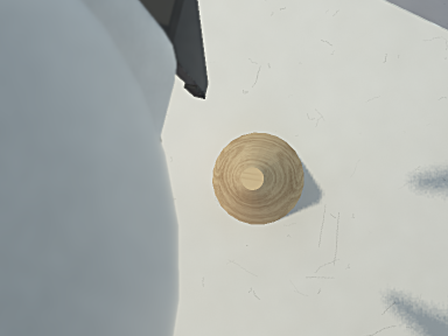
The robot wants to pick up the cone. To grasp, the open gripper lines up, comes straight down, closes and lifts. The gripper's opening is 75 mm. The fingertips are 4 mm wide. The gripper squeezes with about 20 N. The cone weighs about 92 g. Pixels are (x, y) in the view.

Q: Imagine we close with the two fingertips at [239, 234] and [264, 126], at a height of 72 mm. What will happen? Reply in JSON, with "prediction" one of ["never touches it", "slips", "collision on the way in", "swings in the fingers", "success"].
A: {"prediction": "success"}
